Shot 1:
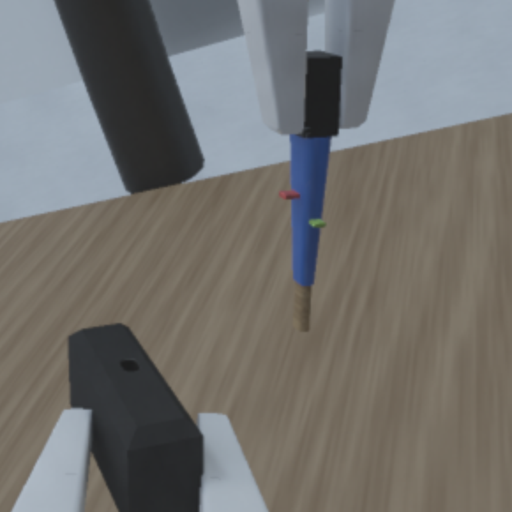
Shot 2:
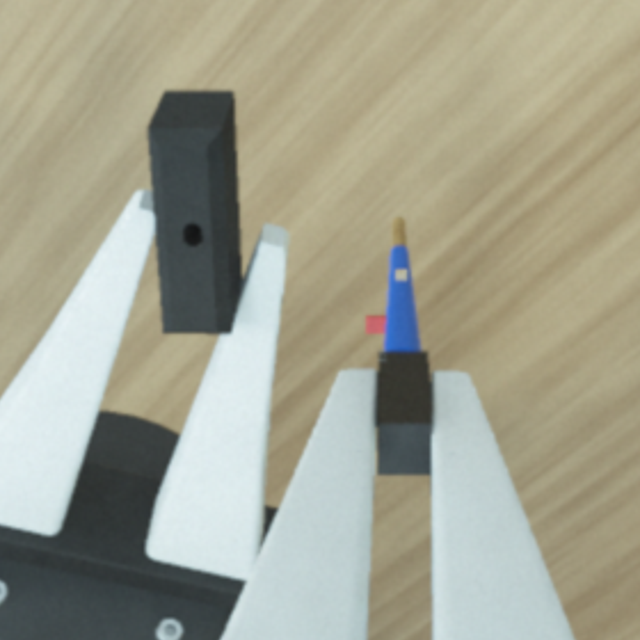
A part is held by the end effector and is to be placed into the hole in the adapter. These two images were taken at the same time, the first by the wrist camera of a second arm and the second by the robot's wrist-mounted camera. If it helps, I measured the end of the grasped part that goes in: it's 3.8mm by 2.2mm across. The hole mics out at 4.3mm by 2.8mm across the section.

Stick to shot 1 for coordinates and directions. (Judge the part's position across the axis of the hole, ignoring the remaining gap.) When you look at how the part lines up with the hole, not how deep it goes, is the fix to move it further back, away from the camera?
No
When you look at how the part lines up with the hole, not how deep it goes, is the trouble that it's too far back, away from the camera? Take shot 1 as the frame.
Yes
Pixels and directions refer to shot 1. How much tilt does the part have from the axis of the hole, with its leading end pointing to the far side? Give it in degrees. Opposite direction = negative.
0
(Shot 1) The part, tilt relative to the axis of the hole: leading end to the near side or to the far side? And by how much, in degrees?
0°
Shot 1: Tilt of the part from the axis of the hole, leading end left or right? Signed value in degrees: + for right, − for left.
-1
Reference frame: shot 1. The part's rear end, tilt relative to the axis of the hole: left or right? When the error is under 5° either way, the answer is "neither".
neither
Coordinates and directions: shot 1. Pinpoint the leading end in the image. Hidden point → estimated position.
[301, 327]
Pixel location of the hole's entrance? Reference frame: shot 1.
[130, 364]
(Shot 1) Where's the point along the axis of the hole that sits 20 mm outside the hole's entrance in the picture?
[127, 250]
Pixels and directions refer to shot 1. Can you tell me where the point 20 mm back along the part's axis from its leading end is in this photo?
[306, 221]
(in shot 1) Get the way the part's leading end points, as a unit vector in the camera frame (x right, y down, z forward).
[-0.01, 0.98, 0.21]
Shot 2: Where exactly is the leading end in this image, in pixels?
[398, 226]
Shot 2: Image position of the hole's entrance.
[192, 235]
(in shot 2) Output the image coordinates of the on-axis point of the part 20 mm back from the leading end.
[400, 302]
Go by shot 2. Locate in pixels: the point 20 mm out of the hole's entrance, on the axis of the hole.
[168, 311]
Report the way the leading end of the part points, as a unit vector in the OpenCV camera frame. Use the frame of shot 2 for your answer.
[-0.01, -0.37, 0.93]
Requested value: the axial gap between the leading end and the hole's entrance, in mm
0.2
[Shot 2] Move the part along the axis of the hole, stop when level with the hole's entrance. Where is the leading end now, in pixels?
[398, 226]
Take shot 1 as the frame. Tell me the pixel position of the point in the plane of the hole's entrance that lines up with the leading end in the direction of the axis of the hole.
[301, 328]
